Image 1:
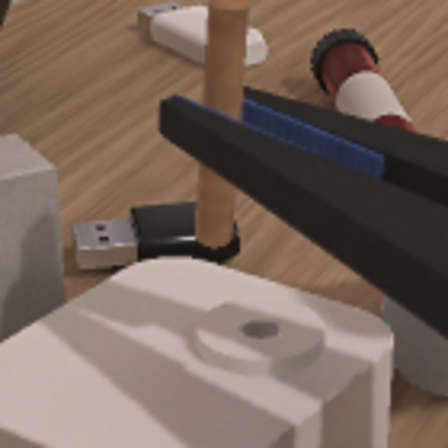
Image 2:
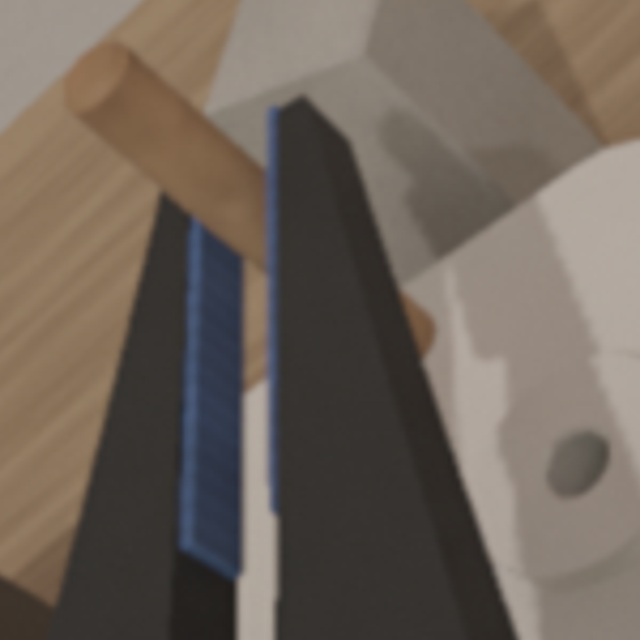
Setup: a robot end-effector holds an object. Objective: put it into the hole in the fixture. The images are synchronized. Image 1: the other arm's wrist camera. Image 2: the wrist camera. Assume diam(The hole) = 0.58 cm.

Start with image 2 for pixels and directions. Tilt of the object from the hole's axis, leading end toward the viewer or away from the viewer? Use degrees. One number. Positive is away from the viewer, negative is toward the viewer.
4.2
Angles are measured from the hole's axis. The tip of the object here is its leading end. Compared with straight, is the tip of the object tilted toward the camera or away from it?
The tip is tilted 4.2° away from the camera.
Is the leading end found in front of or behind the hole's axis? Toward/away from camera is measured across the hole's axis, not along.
Behind
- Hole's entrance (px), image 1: (260, 327)
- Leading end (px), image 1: (213, 240)
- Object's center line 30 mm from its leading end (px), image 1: (226, 43)
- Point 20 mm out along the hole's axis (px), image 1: (261, 206)
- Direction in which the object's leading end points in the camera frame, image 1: [-0.04, 0.85, 0.53]
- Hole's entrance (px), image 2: (575, 462)
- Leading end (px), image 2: (410, 346)
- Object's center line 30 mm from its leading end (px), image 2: (151, 125)
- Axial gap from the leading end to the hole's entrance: 14.6 mm
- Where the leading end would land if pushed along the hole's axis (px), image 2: (518, 435)
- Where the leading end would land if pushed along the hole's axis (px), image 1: (214, 327)
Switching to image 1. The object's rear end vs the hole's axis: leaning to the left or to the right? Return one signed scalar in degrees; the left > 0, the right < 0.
-4.1
